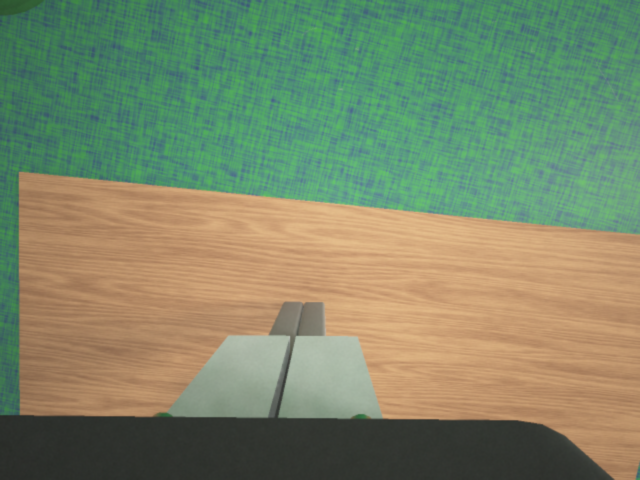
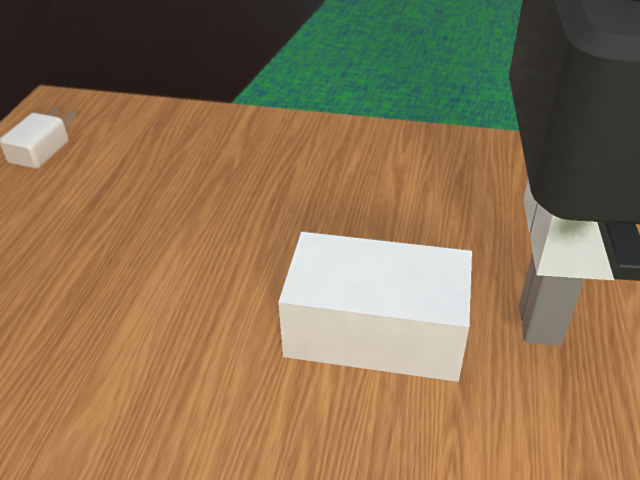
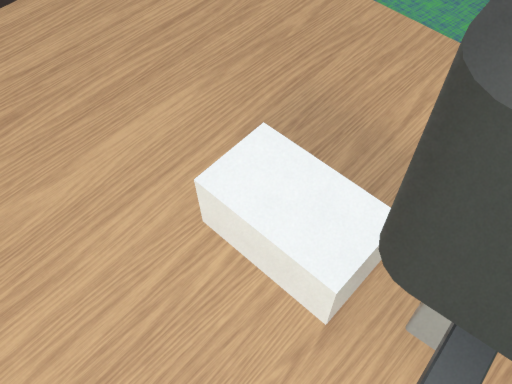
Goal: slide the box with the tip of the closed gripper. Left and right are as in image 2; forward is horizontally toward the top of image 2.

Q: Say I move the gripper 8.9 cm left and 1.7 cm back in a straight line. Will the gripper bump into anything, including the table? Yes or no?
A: Yes
